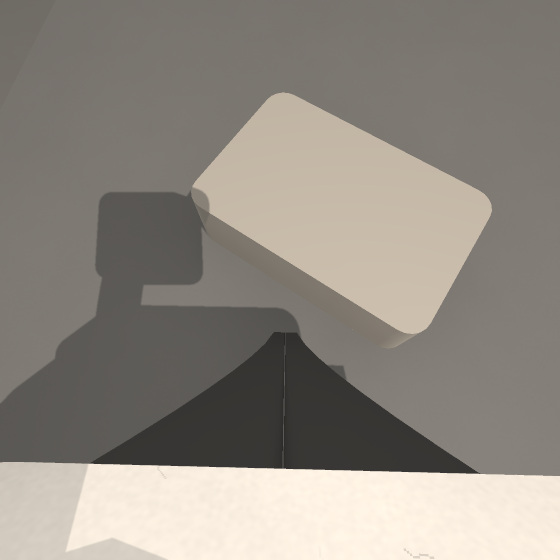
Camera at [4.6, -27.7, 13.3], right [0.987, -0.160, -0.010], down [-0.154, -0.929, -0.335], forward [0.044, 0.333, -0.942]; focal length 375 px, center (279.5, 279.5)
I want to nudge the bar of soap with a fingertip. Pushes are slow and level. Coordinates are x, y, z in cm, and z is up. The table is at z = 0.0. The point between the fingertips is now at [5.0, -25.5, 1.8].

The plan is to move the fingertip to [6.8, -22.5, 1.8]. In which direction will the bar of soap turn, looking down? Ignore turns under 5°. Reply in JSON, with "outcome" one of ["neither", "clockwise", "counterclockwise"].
{"outcome": "neither"}
